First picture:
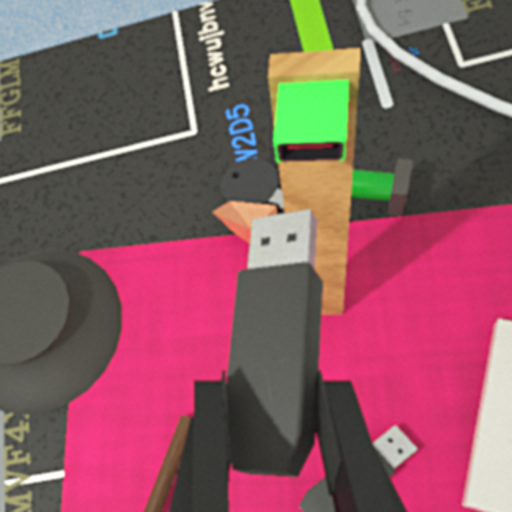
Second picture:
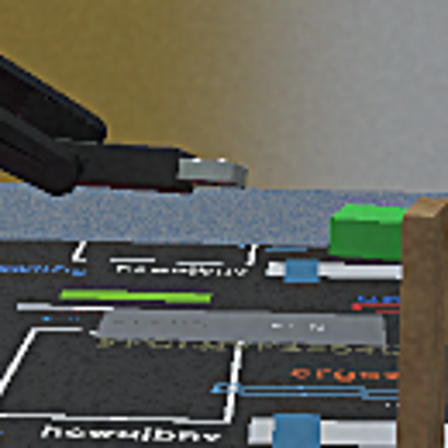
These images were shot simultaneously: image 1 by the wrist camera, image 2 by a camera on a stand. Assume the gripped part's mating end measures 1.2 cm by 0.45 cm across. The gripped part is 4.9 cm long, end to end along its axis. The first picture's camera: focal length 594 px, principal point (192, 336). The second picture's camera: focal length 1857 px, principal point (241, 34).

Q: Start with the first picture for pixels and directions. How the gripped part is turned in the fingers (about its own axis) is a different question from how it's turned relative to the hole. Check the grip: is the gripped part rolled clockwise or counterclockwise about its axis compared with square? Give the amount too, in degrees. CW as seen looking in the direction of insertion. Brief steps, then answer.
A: Across its tip, its midline runs from (256, 223) to (314, 214)
Square in the fingers, that would run from (254, 216) to (315, 222)
So it's rolled about 29° counterclockwise
=> 29 deg counterclockwise

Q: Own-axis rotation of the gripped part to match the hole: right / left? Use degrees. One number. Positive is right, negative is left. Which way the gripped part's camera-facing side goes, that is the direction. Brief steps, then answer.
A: Across its tip, its midline runs from (256, 223) to (314, 214)
Matched to the hole, that would run from (254, 219) to (315, 218)
So it's rolled about 17° left
=> 17

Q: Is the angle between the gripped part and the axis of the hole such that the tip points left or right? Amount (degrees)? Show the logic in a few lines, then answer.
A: Tip at (284, 219)
30 mm back along its center line: (273, 365)
If it were straight, that would be at (273, 365)
The difference has a component of 0.0 px right
At about 5.62 px/mm, that's 0.0 / 5.62 = 0.0 mm
Its back end leans asin(0.0 / 30) = 0° that way
=> 0 deg

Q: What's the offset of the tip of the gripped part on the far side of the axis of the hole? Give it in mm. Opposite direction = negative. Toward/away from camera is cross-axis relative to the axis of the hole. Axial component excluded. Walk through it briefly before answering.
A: The first picture: tip at (284, 219), hole at (309, 151)
The second picture: tip at (239, 175), hole at (336, 228)
Let g be the gap along the axis, d the offset away from the first picture's camera, and s the offset to the right in the first picture
s ≈ -4.2 mm
In the first picture it looks 12.7 mm out along the axis: 0.8 g + 0.6 d + 0.01 s = 12.7
In the second picture it looks -9.7 mm across the axis (down is positive): 0.96 d + 0.29 s = -9.7
Solving: g = 22.6 mm, d = -8.8 mm
=> -8.8

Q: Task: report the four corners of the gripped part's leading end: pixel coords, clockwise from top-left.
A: (251, 218), (310, 208), (317, 220), (260, 229)

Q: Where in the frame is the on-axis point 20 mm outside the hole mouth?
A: (304, 231)

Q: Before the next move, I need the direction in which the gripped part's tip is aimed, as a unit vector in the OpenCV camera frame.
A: [0.12, -0.94, 0.32]

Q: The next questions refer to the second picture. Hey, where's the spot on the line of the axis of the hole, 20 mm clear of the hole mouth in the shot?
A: (245, 221)

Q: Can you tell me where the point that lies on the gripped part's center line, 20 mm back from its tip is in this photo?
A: (151, 169)

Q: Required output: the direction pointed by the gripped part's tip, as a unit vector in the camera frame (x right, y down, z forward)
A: [0.96, 0.05, -0.28]

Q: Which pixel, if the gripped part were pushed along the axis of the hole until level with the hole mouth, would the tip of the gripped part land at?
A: (341, 182)

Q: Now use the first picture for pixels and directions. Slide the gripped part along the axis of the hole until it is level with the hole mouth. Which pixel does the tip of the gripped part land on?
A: (291, 124)
